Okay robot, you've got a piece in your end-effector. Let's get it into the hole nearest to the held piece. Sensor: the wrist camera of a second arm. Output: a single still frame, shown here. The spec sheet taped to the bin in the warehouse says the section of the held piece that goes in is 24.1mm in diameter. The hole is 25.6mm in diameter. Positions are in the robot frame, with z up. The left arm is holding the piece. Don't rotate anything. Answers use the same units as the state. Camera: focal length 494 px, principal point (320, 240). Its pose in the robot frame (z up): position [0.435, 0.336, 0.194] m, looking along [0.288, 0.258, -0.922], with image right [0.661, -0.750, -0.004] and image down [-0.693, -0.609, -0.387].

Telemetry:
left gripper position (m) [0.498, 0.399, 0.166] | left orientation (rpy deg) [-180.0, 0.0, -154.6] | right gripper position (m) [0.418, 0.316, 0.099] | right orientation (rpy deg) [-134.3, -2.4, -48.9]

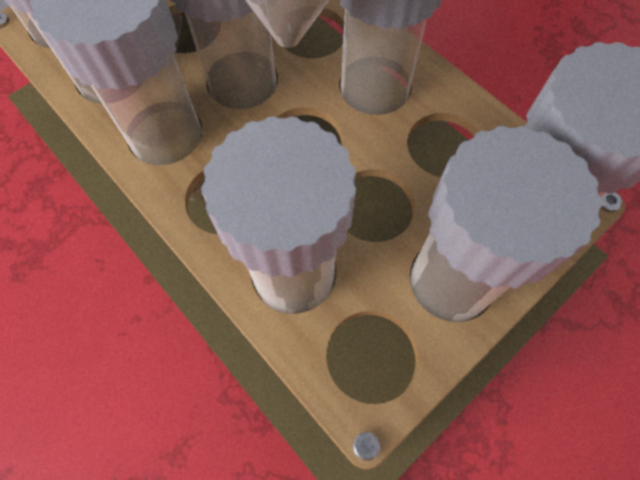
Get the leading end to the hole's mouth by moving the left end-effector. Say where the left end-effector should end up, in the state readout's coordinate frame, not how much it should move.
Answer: [0.499, 0.397, 0.122]

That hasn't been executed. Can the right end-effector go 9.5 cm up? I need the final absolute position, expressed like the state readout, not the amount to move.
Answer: [0.418, 0.316, 0.194]
